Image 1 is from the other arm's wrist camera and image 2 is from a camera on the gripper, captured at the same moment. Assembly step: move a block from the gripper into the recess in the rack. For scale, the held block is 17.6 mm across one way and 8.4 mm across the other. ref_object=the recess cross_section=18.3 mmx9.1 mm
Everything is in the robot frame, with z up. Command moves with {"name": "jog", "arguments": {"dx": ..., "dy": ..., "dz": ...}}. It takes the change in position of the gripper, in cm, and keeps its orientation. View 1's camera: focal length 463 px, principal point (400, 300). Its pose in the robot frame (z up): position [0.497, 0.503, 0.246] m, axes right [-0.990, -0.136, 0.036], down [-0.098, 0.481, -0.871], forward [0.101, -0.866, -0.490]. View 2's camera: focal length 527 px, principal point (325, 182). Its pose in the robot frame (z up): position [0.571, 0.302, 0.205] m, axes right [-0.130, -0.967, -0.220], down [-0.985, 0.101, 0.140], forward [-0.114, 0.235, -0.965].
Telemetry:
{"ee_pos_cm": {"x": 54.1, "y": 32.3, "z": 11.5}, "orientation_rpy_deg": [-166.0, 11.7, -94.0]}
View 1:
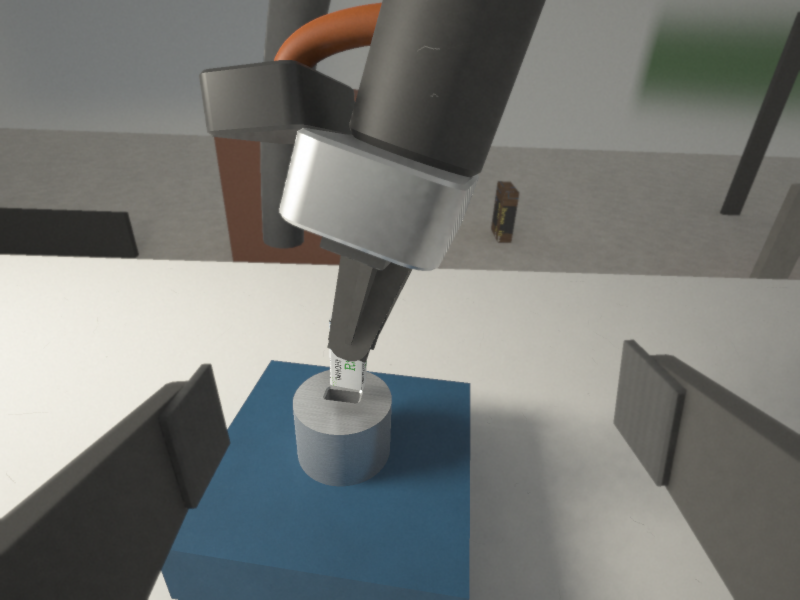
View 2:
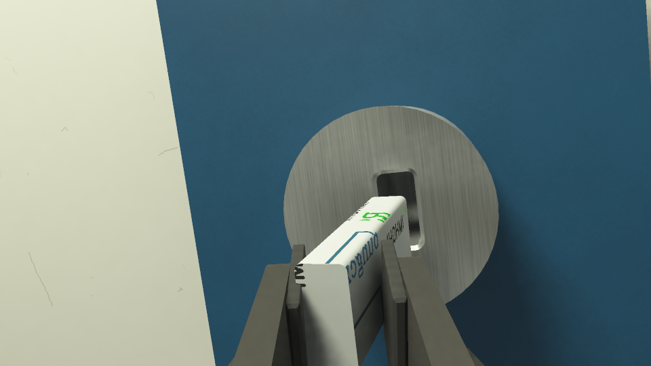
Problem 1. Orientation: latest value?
[-166.0, 11.7, -94.0]
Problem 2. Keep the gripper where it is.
{"name": "jog", "arguments": {"dx": 0.0, "dy": 0.0, "dz": 0.0}}
